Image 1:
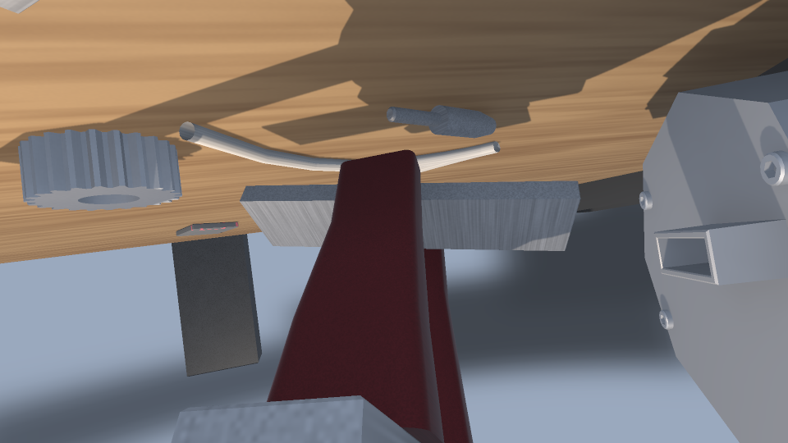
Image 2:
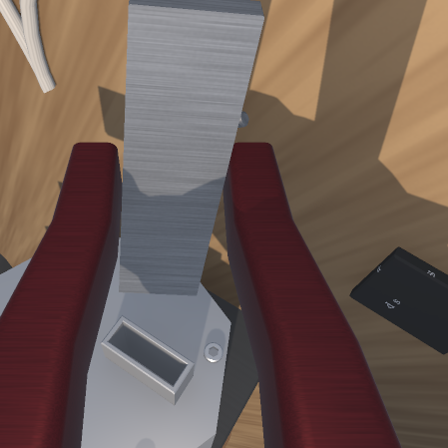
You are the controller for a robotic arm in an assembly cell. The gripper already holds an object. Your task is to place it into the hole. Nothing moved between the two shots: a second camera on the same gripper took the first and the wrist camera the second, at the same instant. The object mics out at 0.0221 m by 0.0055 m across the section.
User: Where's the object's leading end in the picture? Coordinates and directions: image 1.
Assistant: (571, 218)

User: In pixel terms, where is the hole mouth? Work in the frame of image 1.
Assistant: (680, 255)

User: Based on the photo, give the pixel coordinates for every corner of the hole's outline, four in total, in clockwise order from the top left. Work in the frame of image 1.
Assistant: (656, 238), (703, 238), (710, 276), (661, 268)

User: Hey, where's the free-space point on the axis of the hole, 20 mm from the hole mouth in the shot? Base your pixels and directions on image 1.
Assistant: (587, 266)

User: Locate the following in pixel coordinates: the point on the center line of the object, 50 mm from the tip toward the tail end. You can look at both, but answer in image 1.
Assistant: (377, 218)

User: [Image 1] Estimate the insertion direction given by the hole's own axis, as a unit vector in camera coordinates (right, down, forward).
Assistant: [0.97, -0.15, -0.21]

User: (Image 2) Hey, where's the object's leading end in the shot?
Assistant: (157, 286)

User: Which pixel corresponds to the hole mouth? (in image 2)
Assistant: (146, 352)

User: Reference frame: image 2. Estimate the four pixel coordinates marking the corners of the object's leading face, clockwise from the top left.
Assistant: (119, 276), (195, 280), (196, 296), (118, 292)

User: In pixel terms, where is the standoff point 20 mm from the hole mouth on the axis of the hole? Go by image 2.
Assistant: (143, 328)

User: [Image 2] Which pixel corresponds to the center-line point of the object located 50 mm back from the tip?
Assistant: (175, 159)

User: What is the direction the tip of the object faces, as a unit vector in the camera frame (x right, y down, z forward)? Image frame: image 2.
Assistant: [-0.10, 0.68, 0.73]

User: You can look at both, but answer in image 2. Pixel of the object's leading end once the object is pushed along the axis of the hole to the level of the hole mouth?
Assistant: (159, 315)

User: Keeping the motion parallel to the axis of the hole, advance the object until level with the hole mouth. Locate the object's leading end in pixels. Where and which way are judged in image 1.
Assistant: (664, 204)

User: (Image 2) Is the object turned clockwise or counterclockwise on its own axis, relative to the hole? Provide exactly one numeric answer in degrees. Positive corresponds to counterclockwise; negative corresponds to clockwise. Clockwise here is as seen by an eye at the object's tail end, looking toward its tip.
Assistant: 33.7

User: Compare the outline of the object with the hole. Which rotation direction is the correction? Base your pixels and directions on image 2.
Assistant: Clockwise

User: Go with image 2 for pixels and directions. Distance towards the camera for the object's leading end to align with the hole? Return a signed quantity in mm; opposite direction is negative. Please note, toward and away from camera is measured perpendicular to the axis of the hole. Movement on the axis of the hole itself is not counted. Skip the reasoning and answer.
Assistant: 11.6

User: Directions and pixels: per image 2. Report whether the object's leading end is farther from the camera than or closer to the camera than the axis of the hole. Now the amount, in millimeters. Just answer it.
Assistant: farther, 11.6 mm

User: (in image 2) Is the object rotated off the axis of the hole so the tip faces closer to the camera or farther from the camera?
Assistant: closer

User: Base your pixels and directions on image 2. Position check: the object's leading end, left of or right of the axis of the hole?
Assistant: right

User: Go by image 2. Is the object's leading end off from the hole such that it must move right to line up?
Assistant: no

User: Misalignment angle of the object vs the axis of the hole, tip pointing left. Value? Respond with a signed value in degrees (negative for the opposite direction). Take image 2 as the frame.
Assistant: 6.2

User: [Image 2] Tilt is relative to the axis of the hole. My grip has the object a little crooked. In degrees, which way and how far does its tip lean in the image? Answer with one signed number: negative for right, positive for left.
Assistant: 6.2°
